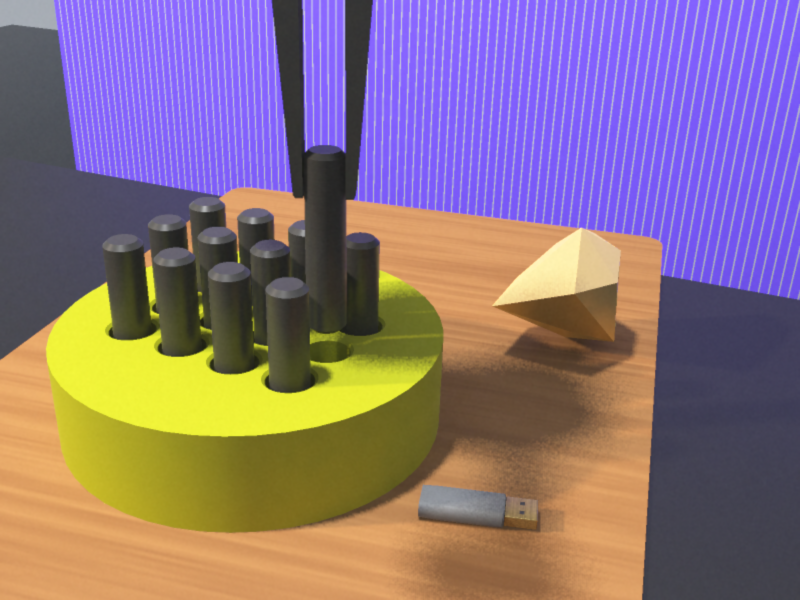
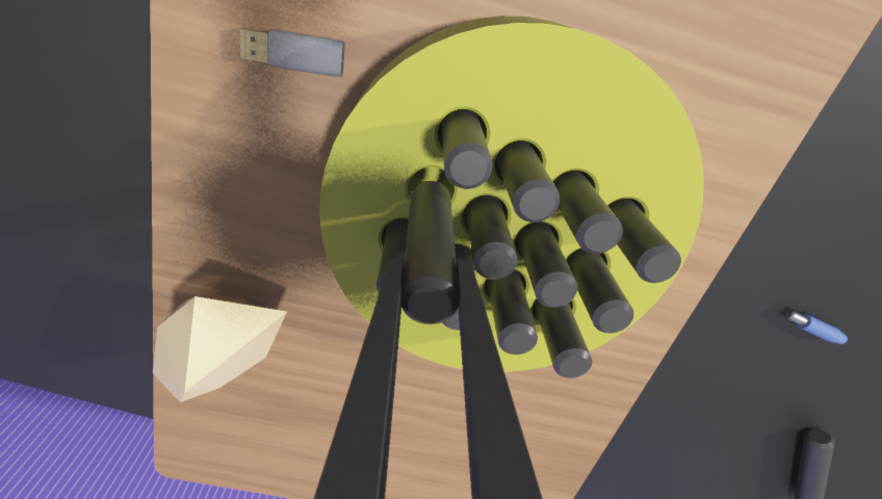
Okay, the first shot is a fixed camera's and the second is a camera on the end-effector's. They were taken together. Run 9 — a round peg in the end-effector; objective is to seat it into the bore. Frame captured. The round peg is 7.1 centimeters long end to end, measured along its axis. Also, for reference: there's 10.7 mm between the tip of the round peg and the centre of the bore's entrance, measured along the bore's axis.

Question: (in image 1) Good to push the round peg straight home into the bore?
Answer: Yes. It's lined up and straight, so slide it straight in.
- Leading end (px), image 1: (326, 327)
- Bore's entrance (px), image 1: (326, 349)
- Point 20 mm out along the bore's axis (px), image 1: (326, 304)
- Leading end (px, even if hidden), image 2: (430, 197)
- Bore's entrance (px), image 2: (431, 190)
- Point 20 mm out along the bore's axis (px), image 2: (430, 210)
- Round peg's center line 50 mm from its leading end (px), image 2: (430, 263)
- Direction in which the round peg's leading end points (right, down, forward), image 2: [0.00, -0.49, 0.87]
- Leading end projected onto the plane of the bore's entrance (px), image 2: (430, 187)
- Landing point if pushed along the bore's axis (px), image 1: (326, 351)
